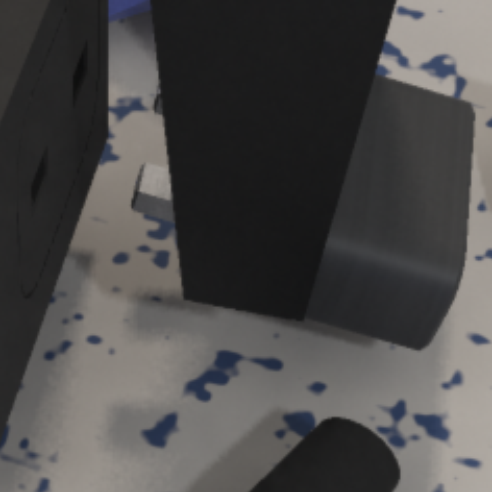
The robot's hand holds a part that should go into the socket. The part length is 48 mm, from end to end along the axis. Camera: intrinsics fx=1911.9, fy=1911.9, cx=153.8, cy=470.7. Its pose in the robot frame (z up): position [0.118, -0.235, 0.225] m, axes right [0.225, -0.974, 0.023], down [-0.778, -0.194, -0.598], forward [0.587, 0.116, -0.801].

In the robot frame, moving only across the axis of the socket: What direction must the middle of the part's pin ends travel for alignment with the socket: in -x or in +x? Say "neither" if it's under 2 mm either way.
-x

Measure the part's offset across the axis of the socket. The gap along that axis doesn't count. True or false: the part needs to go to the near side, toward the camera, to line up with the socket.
True

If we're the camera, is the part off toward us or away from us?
away from us

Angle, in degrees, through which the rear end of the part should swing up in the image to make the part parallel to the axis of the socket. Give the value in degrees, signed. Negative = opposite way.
6

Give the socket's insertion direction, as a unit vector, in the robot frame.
[0.00, 1.00, 0.00]

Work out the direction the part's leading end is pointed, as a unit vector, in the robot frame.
[-0.07, 0.97, 0.22]

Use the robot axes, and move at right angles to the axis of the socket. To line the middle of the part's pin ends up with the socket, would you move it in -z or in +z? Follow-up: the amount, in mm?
14 mm +z

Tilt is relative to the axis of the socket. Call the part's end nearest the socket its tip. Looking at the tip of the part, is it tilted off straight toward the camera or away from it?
Toward

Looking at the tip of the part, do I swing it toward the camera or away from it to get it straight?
Away

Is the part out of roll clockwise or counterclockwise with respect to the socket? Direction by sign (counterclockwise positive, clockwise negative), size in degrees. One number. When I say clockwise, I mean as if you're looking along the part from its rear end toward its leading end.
-3

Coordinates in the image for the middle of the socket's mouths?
[60, 126]

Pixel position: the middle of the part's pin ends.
[147, 136]

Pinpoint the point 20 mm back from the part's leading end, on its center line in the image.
[274, 173]

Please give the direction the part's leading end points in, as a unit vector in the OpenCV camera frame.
[-0.96, -0.27, -0.10]

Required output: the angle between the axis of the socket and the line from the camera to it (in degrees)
79

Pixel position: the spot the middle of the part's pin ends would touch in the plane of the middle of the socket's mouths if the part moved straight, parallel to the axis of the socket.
[88, 125]
